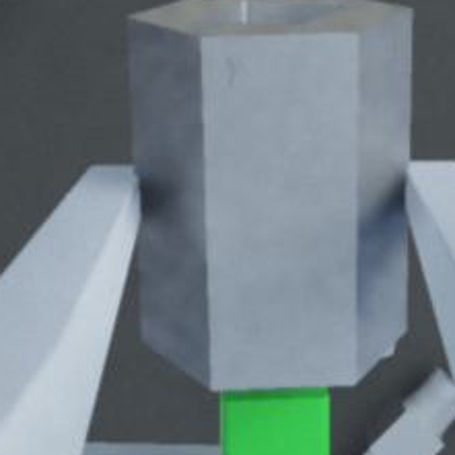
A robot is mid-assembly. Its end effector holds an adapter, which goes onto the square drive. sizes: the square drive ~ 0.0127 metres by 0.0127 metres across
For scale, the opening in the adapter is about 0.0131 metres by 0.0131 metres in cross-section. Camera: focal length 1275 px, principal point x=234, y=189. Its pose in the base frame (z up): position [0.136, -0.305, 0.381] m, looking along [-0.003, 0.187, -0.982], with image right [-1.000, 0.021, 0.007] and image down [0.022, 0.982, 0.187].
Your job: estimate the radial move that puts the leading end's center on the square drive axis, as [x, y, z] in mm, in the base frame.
[0.3, -0.3, -2.6]
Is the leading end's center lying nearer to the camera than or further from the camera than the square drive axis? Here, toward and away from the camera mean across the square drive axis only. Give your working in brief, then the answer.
Leading end at x=274, y=338, square drive at x=271, y=376
Gap along the axis ≈ 6.2 mm
Pushed straight on, it lands at x=275, y=385
Its miss has a component of 9.5 px nearer to the camera
Scale that way ≈ 3.6 px/mm
Offset = 9.5 / 3.6 = 2.6 mm
=> Nearer
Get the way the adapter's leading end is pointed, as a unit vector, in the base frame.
[0.00, 0.99, -0.11]
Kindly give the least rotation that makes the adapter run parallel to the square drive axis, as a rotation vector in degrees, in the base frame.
[0, 0, 0]
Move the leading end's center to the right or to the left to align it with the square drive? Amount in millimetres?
0.4 mm left
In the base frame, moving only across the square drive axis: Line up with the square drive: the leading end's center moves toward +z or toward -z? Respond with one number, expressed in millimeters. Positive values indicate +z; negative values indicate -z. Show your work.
Move to the right ≈ -0.4 mm, along [-1.00, 0.00, 0.03]
Move further from the camera ≈ 2.6 mm, along [-0.03, -0.11, -0.99]
z: -0.4 × 0.03 + 2.6 × -0.99 = -2.6 mm
=> -2.6
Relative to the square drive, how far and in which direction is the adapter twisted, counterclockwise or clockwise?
It's twisted 30° clockwise.
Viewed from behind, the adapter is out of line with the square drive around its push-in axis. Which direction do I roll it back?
Counterclockwise
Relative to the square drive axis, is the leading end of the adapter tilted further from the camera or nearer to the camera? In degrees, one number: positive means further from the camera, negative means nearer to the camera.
0
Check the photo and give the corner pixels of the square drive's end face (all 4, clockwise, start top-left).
x=218, y=356, x=317, y=352, x=329, y=397, x=221, y=401
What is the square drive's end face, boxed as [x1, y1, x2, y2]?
[218, 352, 329, 401]
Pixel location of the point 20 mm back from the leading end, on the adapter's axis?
x=272, y=177
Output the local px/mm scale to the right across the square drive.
8.2
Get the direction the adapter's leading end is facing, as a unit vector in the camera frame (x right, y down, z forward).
[0.02, 0.95, 0.30]
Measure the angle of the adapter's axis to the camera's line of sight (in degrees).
66
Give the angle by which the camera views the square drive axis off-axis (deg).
65
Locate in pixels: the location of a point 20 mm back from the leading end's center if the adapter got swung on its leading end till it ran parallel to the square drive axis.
x=272, y=177
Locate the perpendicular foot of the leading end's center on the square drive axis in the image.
x=271, y=329
